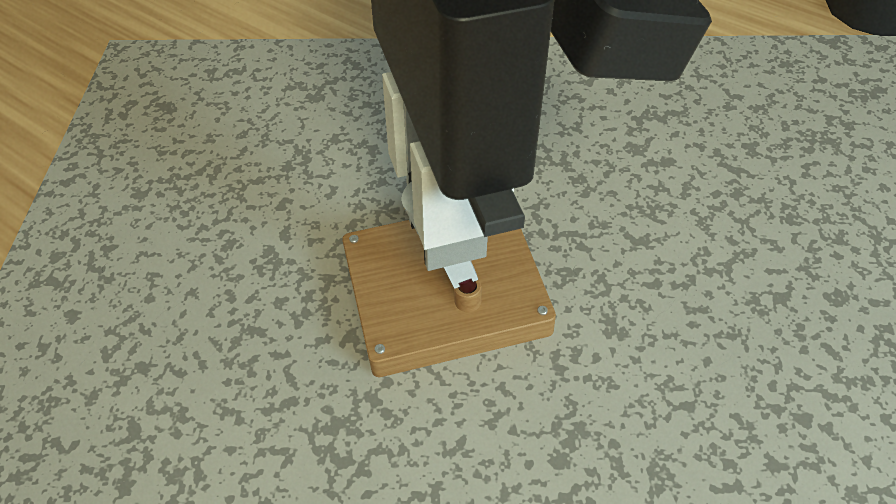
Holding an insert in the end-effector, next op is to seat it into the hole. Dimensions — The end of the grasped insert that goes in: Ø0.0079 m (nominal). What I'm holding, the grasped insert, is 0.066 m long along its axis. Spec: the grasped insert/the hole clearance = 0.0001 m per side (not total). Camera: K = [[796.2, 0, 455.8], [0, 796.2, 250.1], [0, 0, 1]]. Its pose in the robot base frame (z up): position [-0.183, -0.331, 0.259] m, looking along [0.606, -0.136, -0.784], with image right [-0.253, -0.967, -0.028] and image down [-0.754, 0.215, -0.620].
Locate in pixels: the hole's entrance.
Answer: (467, 285)
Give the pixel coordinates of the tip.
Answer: (467, 285)
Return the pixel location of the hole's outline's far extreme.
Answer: (467, 278)
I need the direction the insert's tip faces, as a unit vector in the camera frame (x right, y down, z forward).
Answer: [0.25, 0.53, 0.81]
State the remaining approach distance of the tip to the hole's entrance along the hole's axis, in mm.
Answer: 7 mm
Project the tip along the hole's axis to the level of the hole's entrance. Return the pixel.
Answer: (467, 295)
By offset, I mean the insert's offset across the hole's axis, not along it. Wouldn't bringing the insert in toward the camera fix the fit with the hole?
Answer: No
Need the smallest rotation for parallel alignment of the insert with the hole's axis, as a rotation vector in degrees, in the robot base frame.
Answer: [14, 2, 0]
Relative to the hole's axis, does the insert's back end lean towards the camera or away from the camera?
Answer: towards
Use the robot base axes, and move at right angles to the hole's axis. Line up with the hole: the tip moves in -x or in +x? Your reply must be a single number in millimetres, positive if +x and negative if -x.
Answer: +5
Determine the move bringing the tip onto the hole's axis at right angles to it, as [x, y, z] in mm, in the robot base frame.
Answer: [4.8, -1.1, 0.0]
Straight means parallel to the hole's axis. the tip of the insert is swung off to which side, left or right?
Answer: right
